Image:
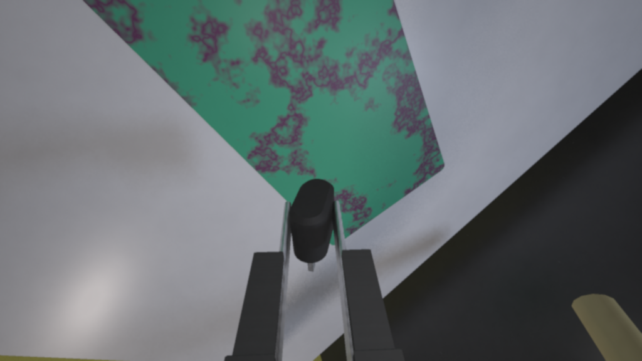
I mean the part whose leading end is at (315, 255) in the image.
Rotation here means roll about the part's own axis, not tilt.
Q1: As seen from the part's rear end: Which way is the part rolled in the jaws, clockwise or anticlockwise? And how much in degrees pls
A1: Clockwise, 15°
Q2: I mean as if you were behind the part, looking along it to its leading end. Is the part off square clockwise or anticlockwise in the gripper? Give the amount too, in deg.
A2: Clockwise, 15°
